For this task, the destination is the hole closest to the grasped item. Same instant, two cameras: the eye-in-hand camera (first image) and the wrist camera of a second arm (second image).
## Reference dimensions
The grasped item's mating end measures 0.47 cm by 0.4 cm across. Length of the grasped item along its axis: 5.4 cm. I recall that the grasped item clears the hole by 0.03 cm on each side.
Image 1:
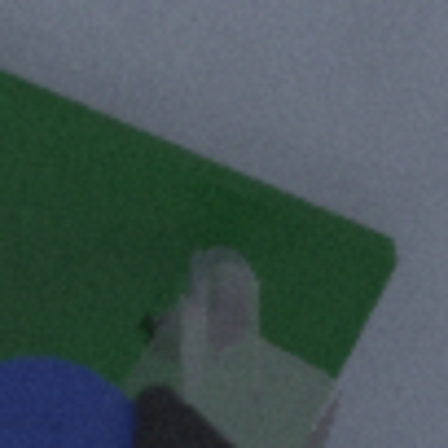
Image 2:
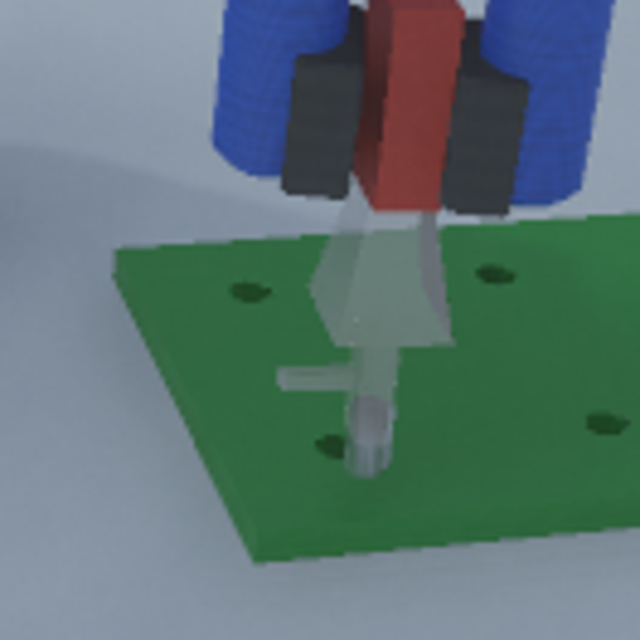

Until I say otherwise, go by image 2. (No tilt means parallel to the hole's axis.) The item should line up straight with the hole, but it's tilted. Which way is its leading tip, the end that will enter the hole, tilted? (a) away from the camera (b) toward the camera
b
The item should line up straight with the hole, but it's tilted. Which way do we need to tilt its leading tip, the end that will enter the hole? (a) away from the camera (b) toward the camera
a
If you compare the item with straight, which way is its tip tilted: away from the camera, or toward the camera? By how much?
Toward the camera, 2.4 degrees
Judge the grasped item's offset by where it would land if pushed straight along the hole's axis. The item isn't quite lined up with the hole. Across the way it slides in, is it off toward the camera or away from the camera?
toward
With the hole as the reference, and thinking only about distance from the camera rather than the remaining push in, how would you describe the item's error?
Closer to the camera than the target
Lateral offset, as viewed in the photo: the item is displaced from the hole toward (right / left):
Right
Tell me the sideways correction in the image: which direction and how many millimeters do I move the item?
Left, 3.0 mm
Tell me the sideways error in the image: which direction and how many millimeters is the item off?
Right, 3.0 mm
